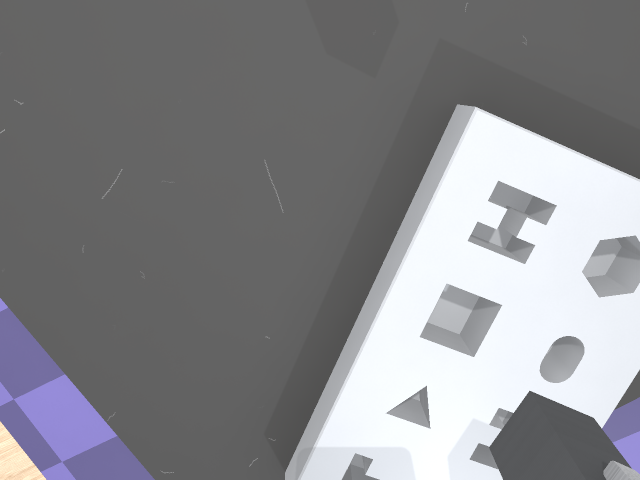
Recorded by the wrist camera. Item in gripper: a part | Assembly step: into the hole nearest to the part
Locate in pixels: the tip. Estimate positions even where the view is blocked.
(540, 431)

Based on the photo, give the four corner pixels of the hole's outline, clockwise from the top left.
(446, 283), (502, 305), (474, 357), (419, 336)

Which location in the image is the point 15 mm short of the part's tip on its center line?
(562, 470)

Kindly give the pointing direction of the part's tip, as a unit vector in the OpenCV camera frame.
[-0.01, -0.34, 0.94]

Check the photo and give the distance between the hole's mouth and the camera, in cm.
24.4 cm

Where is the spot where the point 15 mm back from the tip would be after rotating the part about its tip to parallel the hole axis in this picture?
(564, 467)

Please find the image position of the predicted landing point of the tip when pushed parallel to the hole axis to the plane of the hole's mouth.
(459, 314)

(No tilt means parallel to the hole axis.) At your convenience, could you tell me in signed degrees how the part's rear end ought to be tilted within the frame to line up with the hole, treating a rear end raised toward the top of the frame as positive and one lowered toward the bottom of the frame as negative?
+4°

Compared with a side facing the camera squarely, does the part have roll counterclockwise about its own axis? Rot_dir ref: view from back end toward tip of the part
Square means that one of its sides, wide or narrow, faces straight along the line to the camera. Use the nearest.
yes

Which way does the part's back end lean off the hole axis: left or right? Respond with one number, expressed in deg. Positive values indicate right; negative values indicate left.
-1

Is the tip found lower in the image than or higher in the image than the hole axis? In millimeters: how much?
higher, 3.0 mm
